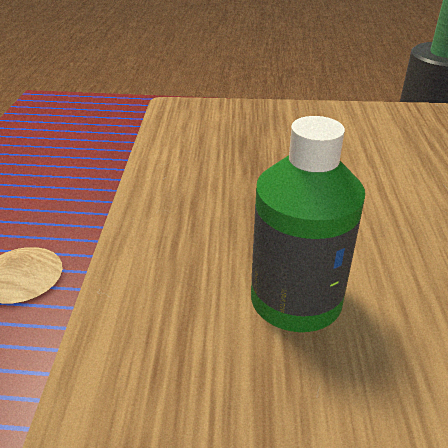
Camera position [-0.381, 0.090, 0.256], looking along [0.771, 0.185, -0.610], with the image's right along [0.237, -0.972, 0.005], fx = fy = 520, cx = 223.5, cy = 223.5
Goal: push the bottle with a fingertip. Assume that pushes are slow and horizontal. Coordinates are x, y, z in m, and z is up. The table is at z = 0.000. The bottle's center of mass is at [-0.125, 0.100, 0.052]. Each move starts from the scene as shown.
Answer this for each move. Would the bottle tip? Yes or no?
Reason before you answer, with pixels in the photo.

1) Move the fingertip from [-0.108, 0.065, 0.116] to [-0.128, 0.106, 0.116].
Center of mass: [304, 237]
Path: [381, 140] to [304, 148]
The push is 0.116 m up, and the edge of the base is 0.031 m past the center of mass.
Tipping takes table friction over about 0.3, and most tables have more.
Answer: Yes

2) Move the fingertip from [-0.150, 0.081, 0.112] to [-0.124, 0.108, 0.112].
Center of mass: [304, 237]
Path: [348, 181] to [301, 149]
The push is 0.112 m up, and the edge of the base is 0.031 m past the center of mass.
Tipping takes table friction over about 0.3, and most tables have more.
Answer: Yes
